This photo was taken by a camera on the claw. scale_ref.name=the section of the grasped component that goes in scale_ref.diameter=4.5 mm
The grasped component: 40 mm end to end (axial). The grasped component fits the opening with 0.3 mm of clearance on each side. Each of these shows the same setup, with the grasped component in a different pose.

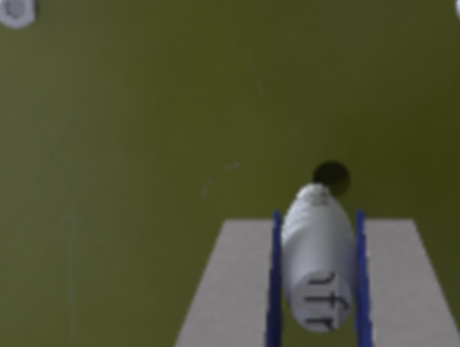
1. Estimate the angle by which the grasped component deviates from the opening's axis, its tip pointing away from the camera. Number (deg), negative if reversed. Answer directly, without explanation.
4
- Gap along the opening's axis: 2.1 mm

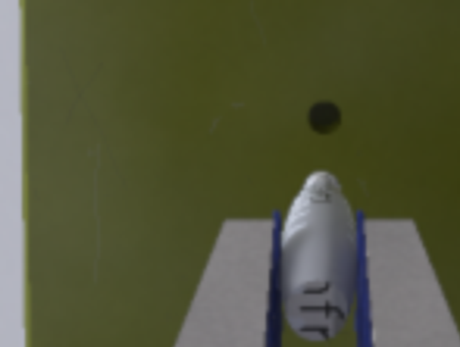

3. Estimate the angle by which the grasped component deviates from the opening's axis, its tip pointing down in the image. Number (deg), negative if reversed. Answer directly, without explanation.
-1

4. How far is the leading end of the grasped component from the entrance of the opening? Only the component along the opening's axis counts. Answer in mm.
Hard to tell from nearly end-on: roughly 19 to 36 mm. A look from the side would help.

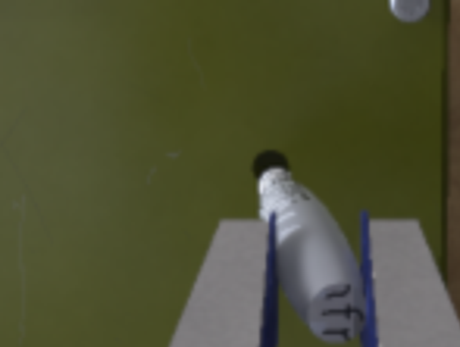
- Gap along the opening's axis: 8.2 mm

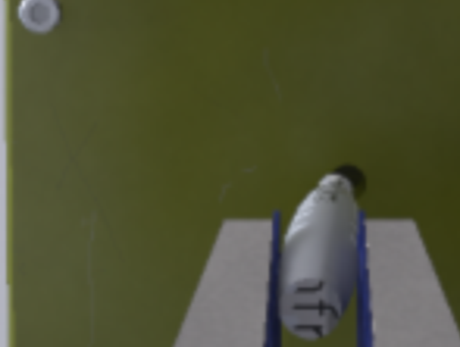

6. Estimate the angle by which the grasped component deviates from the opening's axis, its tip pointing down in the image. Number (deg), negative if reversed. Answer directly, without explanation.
-2

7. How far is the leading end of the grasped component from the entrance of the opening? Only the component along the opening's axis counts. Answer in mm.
Hard to tell from nearly end-on: roughly 1 to 17 mm. A look from the side would help.
